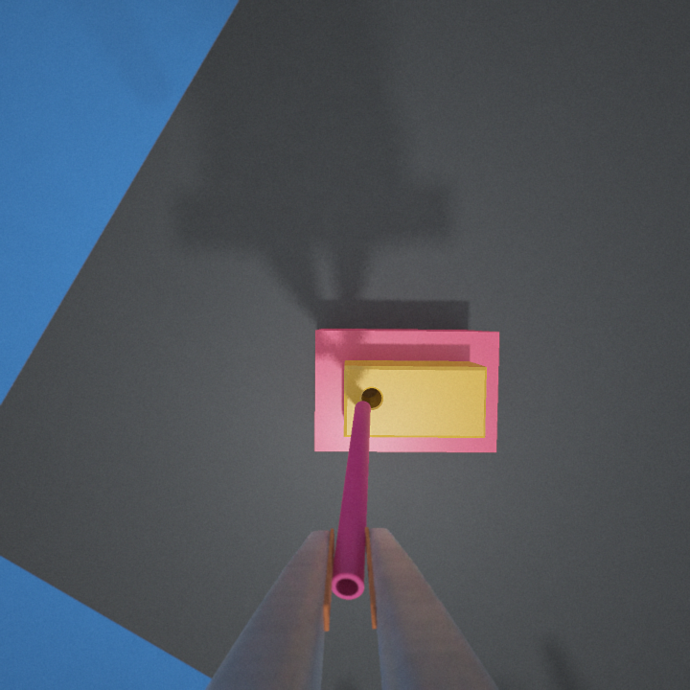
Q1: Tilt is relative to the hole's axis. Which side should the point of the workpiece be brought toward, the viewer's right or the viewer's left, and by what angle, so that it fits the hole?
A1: The viewer's left, 5°
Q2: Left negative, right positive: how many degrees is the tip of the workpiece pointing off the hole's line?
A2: 5°
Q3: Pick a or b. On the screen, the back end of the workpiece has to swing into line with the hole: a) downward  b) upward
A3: b
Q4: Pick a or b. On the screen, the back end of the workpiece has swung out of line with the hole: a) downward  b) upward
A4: a
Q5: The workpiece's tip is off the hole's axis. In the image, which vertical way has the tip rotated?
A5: Up
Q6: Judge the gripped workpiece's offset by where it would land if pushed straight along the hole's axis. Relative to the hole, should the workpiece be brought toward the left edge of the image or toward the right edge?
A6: It should be brought toward the right edge.
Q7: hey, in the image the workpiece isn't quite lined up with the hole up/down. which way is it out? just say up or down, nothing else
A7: down
